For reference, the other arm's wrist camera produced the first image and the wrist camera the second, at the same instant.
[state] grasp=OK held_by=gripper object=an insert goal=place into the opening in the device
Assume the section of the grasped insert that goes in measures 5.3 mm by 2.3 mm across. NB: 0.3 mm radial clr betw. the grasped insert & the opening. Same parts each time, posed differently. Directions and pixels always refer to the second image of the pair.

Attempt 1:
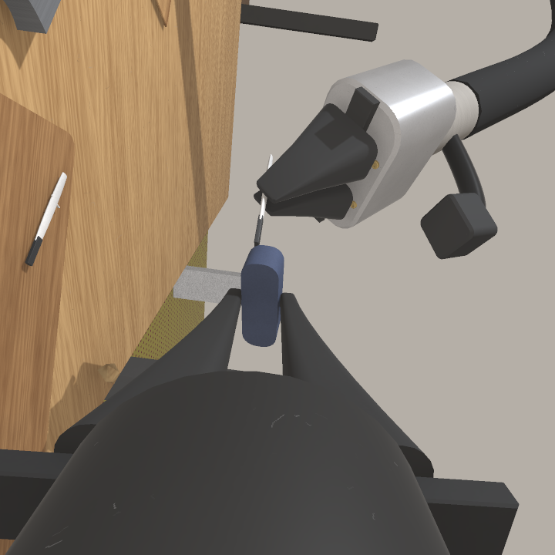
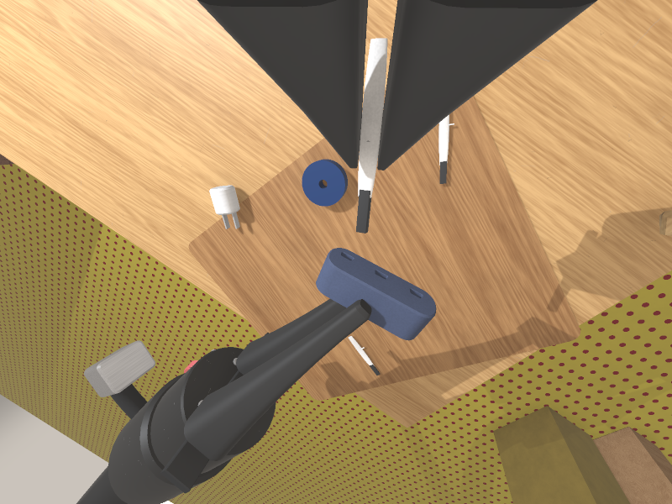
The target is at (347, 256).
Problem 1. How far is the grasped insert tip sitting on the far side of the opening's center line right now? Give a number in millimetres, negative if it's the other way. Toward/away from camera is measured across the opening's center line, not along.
4.6

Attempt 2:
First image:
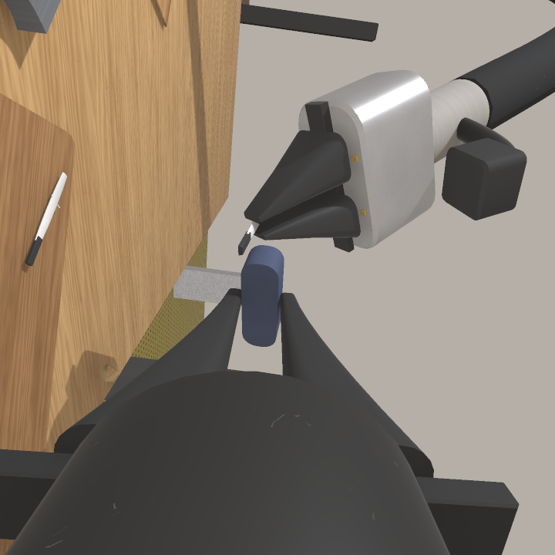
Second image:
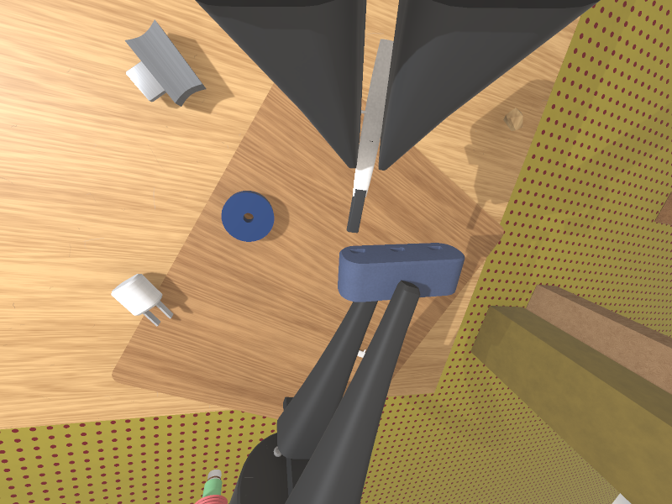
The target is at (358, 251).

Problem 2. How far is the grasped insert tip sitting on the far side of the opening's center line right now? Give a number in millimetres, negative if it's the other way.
10.8

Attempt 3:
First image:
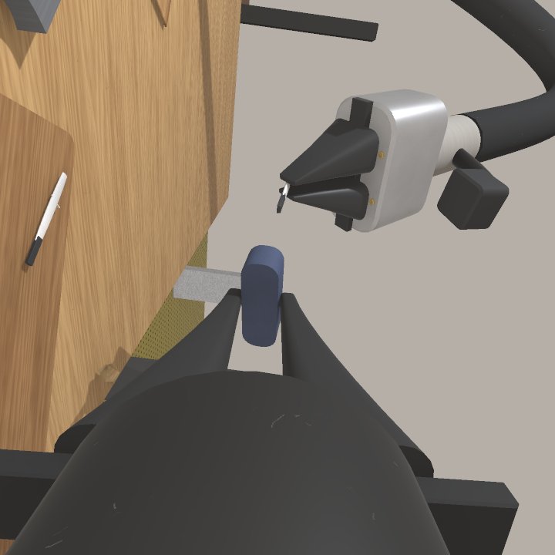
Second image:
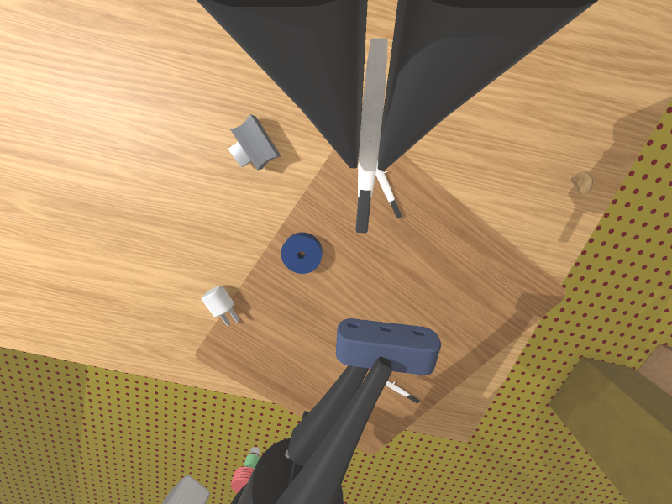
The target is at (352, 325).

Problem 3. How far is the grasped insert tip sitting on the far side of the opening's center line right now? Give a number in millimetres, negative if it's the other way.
0.0

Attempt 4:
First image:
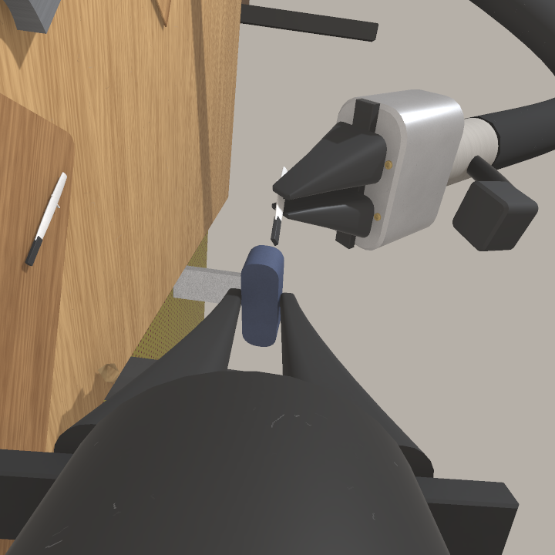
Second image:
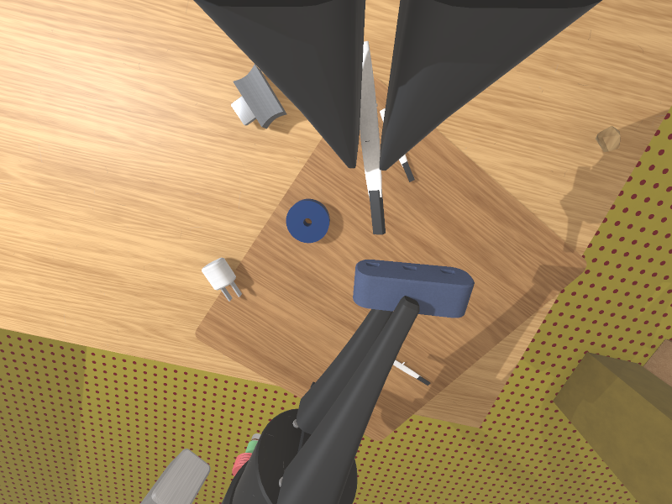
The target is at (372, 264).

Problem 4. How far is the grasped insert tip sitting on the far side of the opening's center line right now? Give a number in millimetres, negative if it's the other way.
-3.7

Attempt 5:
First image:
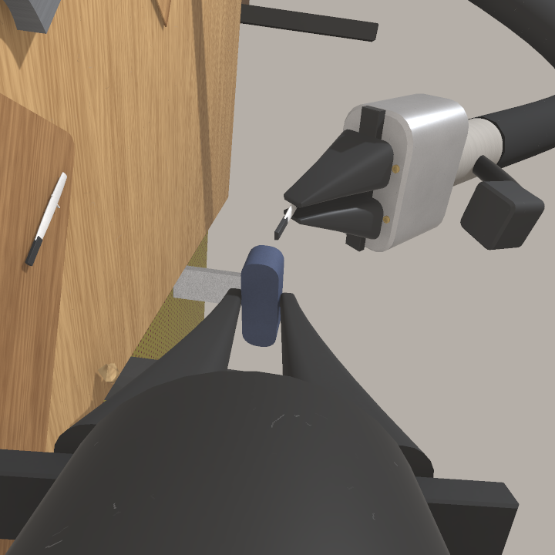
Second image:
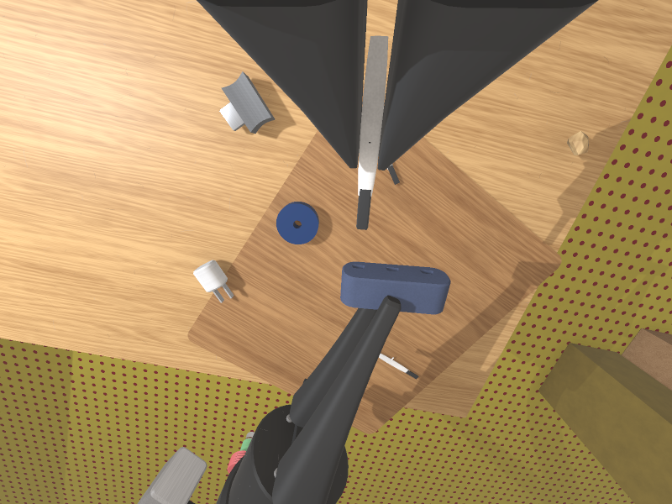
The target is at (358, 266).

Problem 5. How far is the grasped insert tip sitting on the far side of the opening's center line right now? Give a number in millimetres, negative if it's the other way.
-3.8
